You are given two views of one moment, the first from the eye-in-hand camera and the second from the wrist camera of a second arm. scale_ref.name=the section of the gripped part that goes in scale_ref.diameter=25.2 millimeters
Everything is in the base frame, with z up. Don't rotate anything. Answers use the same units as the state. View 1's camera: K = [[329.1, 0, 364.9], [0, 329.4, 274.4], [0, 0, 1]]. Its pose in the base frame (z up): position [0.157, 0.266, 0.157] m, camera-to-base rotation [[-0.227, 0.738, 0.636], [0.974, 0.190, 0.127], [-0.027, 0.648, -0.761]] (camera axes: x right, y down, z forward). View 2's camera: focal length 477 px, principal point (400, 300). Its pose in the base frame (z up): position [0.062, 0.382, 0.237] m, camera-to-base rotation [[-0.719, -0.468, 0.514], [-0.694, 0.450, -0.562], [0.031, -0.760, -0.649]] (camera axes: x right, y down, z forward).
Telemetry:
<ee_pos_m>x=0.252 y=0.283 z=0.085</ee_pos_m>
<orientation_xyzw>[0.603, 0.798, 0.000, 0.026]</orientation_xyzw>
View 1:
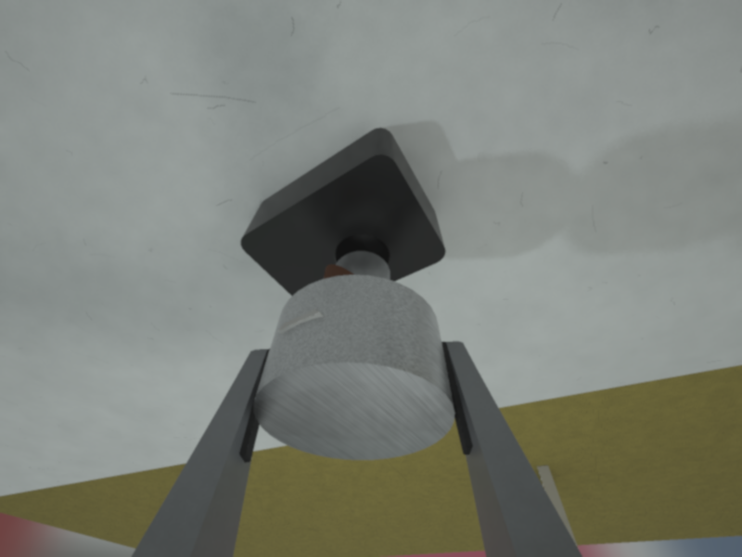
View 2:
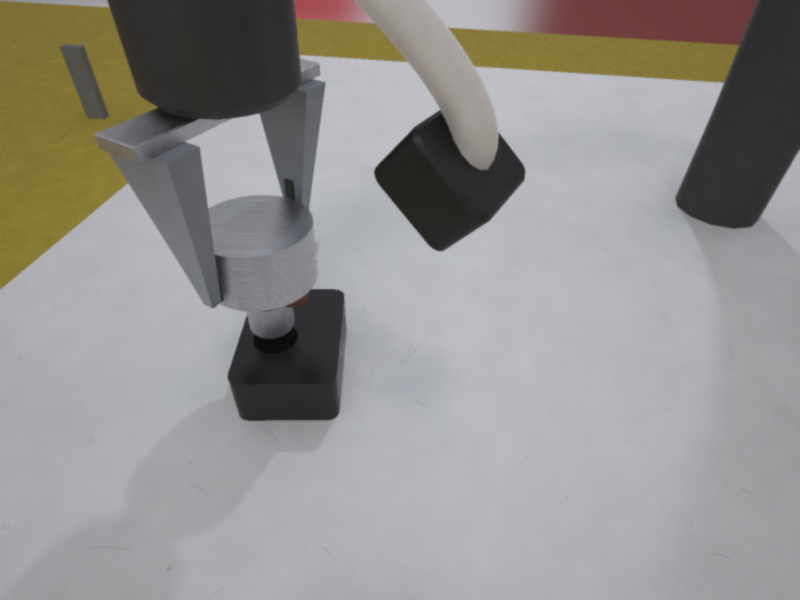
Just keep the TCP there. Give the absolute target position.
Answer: x=0.252 y=0.283 z=0.085
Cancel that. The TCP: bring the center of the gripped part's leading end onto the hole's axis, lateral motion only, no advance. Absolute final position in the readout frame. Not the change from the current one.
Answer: x=0.252 y=0.283 z=0.085
